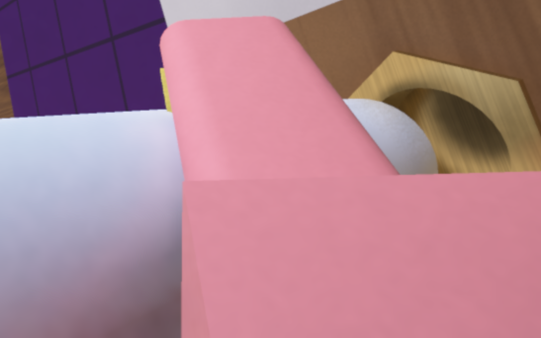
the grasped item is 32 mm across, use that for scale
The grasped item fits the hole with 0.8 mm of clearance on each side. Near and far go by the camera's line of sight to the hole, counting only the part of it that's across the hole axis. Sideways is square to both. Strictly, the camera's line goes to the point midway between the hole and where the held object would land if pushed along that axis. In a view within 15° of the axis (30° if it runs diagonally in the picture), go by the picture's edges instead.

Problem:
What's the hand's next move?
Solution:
Tilt the grasped item's rear end 14.4° away from the viewer, pivoting on its leading end. Shift the grasped item 4.6 mm toward the bottom of the picture and 7.0 mm toward the viewer. Then guide it straight in.
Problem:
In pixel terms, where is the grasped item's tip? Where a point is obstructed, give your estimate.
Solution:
(362, 162)
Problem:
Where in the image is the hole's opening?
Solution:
(430, 152)
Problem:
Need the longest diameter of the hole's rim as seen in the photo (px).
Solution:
155
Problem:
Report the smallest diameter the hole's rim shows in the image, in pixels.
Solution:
120
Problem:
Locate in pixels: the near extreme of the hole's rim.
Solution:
(494, 124)
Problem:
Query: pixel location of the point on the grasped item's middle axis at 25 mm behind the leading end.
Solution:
(324, 174)
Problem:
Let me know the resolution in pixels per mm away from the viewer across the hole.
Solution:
3.8
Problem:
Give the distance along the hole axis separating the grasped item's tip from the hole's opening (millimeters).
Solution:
16.8
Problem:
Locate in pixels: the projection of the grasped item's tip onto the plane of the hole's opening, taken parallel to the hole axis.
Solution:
(395, 147)
